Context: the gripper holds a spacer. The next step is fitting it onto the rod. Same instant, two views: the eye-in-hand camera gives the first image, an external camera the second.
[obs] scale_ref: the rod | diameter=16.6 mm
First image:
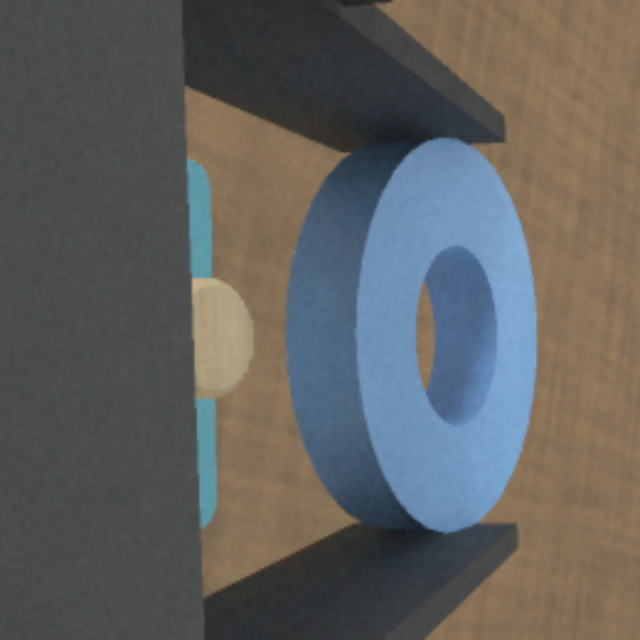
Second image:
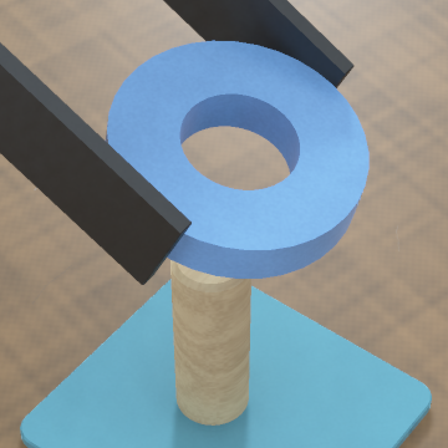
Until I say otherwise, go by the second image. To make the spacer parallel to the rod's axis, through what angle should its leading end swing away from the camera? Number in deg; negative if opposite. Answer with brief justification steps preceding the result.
If it were straight, the spacer would be seen about 46° from end-on
It's seen about 39° from end-on
Its back end leans 46 - 39 = 7° closer to the camera, so its leading end points farther from the camera
Answer: -7

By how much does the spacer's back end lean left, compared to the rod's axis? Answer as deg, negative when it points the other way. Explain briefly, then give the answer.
Leading end at (232, 172)
10 mm back along its center line: (241, 138)
If it were straight, that would be at (232, 132)
The difference has a component of 8.3 px right
At about 5.55 px/mm, that's 8.3 / 5.55 = 1.5 mm
Its back end leans asin(1.5 / 10) = 9° that way, so its leading end points left
Answer: -9

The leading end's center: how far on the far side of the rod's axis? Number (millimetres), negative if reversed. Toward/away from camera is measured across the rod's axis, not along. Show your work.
The second image: leading end at (232, 172), rod at (211, 257)
The first image: leading end at (393, 336), rod at (214, 338)
Let g be the gap along the axis, d the offset away from the second image's camera, and s the offset to the right in the second image
s ≈ 4.2 mm
In the second image it looks 15.7 mm out along the axis: 0.68 g + 0.74 d - 0.01 s = 15.7
In the first image it looks 22.0 mm out along the axis: 0.65 g - 0.44 d + 0.62 s = 22.0
Solving: g = 27.3 mm, d = -3.8 mm
Answer: -3.8
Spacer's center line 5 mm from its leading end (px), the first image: (428, 336)
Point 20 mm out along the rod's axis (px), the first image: (320, 334)
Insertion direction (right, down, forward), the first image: [-0.78, 0.01, 0.62]
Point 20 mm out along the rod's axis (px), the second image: (210, 186)
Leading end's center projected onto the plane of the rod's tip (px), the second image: (232, 271)
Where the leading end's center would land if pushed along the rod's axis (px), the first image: (245, 341)

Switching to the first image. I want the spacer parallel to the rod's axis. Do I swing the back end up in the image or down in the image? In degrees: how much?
Up, 1°

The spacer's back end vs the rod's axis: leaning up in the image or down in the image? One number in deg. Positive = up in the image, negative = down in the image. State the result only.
-1
